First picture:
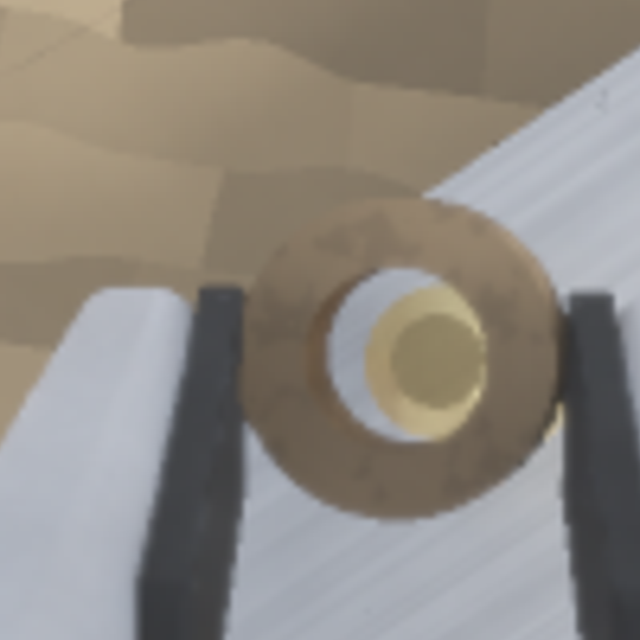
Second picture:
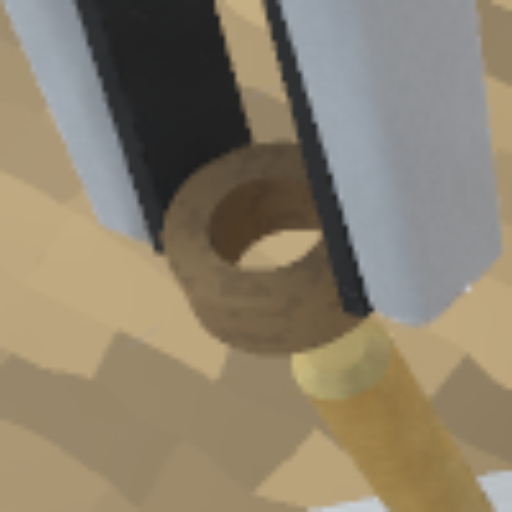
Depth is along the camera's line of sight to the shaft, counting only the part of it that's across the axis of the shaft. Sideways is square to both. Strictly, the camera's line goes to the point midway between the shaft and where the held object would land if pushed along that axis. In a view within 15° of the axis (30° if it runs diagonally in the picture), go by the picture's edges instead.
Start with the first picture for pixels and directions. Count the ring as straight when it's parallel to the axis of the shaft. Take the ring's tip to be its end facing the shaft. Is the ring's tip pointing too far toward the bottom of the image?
No

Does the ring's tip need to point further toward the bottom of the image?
Yes

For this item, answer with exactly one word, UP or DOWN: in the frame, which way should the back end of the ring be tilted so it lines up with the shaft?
UP
